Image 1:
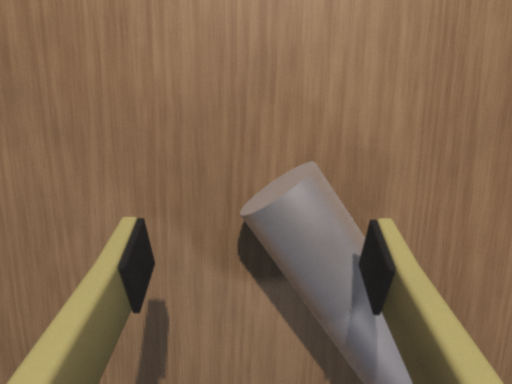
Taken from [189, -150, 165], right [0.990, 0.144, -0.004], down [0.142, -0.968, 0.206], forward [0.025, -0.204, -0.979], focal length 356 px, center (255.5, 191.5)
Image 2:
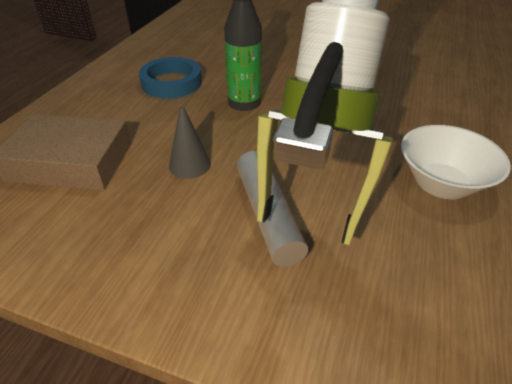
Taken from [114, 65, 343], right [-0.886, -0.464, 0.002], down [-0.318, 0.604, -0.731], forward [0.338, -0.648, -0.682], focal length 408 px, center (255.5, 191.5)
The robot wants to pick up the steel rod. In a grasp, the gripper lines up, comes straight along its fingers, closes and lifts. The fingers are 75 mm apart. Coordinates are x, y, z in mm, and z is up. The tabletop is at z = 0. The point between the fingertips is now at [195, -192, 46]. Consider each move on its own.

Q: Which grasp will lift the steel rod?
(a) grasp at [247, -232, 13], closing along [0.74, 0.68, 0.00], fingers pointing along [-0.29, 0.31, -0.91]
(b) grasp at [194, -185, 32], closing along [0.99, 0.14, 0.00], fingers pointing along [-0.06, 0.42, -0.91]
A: (a)
